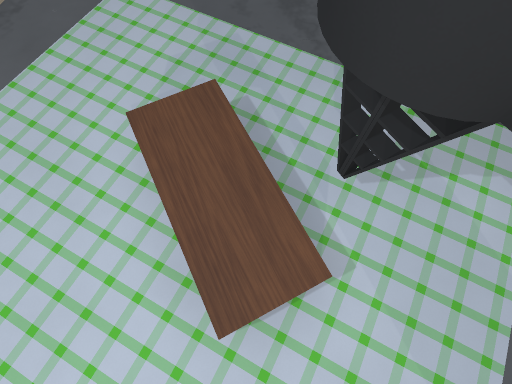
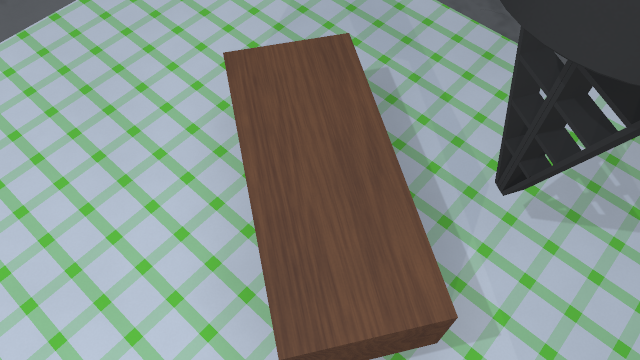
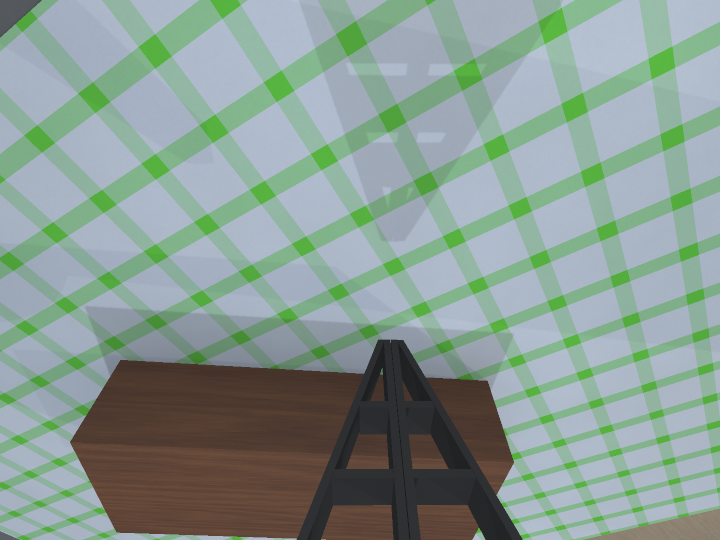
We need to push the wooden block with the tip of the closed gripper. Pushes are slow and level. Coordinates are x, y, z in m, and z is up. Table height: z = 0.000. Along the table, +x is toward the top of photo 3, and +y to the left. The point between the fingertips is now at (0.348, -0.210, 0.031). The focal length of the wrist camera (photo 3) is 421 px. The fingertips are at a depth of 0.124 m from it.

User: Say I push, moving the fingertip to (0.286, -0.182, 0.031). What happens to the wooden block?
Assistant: It slides along with almost no turn.

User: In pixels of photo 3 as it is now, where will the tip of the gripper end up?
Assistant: (309, 469)

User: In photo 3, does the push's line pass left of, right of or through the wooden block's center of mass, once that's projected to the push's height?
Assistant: Through it
